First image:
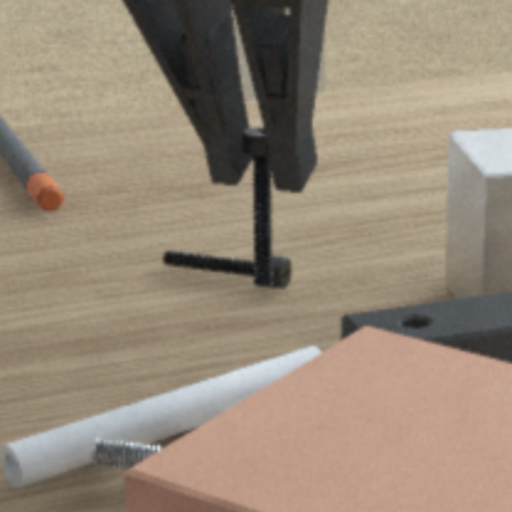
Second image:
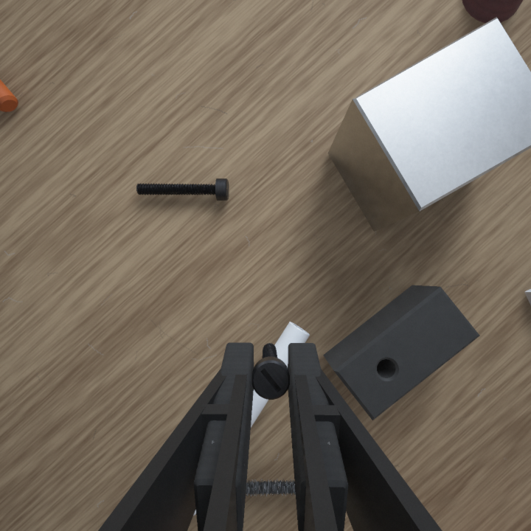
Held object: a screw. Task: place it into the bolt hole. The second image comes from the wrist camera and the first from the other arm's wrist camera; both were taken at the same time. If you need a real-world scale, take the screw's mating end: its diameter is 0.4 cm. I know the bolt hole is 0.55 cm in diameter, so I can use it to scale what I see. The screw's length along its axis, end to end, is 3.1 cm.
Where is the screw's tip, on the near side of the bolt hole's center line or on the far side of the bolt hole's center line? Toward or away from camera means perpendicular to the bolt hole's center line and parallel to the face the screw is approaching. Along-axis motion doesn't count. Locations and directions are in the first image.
Far side

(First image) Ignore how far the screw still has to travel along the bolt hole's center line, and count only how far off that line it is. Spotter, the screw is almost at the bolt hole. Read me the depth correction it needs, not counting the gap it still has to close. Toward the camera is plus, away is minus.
+16.5 mm

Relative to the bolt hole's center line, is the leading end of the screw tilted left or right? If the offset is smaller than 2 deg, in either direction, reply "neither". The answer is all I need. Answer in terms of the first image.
neither

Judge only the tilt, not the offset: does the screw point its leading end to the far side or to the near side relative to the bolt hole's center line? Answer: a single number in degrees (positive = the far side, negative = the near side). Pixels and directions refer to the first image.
-1
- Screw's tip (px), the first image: (263, 284)
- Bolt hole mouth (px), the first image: (415, 321)
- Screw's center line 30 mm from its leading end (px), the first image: (261, 138)
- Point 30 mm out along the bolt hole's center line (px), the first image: (417, 171)
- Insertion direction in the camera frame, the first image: [-0.01, 0.89, 0.46]
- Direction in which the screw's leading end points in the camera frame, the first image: [-0.03, 0.90, 0.44]
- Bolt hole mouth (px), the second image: (387, 369)
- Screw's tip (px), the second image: (269, 349)
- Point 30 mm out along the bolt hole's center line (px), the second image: (438, 410)
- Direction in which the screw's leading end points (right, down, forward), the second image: [0.00, 0.06, 1.00]
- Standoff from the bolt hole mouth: 1.3 mm
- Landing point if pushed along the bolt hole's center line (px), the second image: (269, 348)
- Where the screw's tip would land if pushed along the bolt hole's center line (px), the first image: (263, 290)

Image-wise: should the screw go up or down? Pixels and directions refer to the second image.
Down

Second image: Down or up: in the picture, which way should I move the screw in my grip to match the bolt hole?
down
